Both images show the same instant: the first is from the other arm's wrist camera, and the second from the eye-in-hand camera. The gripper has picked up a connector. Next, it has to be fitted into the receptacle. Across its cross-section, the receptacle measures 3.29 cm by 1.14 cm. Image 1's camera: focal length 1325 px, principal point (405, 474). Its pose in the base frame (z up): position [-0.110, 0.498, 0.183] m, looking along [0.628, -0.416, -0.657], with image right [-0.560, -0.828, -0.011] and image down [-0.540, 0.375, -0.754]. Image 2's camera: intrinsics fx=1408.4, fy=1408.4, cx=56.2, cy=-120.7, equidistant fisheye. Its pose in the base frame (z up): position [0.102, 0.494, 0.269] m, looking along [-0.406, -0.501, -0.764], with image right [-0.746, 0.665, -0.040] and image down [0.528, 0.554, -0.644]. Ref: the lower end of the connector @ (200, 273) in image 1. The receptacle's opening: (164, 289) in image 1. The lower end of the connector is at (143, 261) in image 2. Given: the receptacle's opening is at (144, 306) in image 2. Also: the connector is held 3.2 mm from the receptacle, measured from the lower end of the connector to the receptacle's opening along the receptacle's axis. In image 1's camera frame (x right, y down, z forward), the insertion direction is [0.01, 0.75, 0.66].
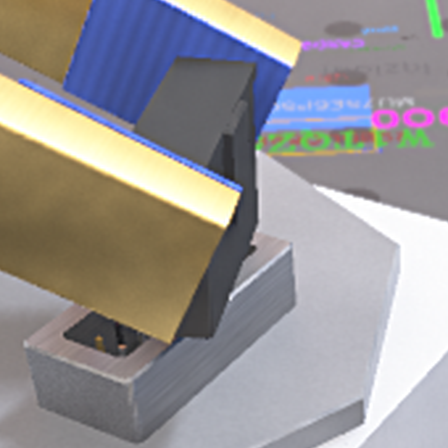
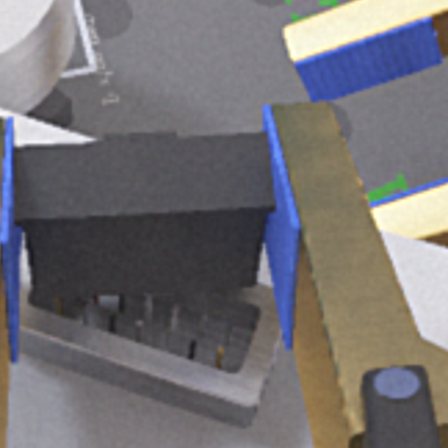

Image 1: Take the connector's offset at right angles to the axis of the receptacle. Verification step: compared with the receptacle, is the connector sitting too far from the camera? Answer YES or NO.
NO

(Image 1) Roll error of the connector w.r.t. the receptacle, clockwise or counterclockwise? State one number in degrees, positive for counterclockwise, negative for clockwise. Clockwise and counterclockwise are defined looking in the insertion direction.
23

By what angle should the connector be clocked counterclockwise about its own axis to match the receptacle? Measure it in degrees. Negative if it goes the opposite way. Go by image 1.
-23

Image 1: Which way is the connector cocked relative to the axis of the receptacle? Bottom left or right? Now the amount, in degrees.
Left, 3 degrees

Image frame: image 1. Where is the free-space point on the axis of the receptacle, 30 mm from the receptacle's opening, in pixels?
(134, 95)

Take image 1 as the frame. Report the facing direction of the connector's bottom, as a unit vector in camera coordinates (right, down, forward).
[-0.03, 0.76, 0.65]

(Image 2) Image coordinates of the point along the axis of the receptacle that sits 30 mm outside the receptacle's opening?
(147, 215)

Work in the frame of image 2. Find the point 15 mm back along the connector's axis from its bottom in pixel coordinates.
(143, 211)

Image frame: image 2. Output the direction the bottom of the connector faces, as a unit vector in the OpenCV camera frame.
[0.06, 0.68, 0.73]

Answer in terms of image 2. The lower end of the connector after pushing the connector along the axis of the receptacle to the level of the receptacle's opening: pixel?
(143, 270)

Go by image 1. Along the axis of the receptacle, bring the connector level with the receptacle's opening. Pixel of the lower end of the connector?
(203, 292)

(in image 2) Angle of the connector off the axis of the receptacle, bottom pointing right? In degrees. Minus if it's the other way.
1
